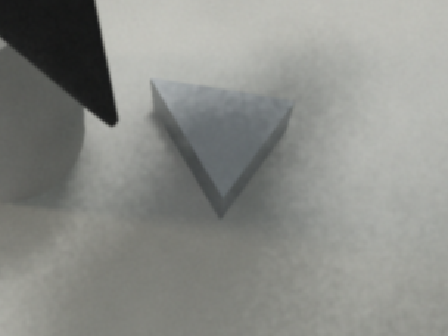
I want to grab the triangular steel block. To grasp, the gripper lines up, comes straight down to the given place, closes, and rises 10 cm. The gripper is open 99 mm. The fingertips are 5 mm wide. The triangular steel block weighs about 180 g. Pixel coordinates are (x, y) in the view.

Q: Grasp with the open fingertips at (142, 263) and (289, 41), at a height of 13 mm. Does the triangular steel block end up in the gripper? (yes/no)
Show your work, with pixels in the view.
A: Way in: clear.
The fingers overlap it by 11 mm from their tips.
Width at the pads: 31 mm
Once gripped, the pads press on it about 25° from head-on.
Weight: about 180 g
Center of mass: (221, 139), 1 mm horizontally from the middle of where it's gripped
The pads can hold that.
Answer: yes
